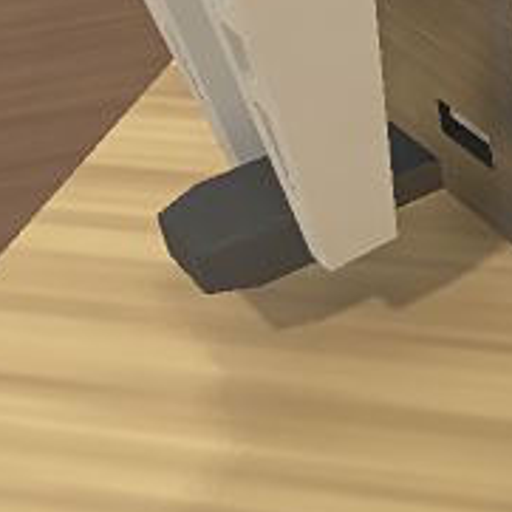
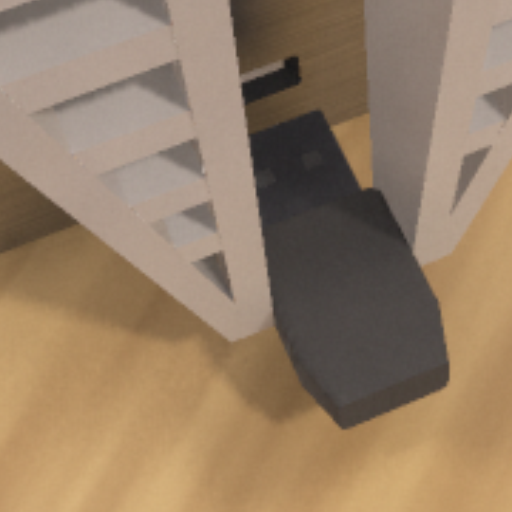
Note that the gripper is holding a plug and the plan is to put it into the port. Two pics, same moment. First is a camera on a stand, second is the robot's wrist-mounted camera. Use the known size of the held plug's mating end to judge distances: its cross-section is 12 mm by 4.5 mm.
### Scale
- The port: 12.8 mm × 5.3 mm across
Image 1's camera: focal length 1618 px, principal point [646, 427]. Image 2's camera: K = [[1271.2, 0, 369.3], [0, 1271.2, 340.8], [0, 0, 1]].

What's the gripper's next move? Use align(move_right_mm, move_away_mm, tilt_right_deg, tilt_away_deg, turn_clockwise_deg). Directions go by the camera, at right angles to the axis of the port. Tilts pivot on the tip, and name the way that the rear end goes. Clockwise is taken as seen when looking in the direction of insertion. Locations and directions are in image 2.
align(-0.1, 0.0, 0, 0, 0)
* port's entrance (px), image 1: [465, 133]
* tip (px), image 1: [418, 154]
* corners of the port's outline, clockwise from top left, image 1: [436, 96], [489, 136], [494, 171], [442, 132]
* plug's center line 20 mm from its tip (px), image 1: [275, 214]
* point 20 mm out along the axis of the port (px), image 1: [326, 192]
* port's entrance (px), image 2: [245, 89]
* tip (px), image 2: [269, 138]
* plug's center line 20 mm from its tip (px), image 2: [344, 292]
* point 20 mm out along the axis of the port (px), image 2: [316, 236]
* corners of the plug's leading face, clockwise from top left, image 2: [213, 146], [320, 106], [323, 131], [219, 170]
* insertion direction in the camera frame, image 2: [-0.40, -0.82, 0.40]
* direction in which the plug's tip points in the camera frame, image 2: [-0.40, -0.83, 0.40]
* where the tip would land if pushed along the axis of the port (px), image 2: [245, 89]
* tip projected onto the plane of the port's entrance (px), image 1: [465, 134]
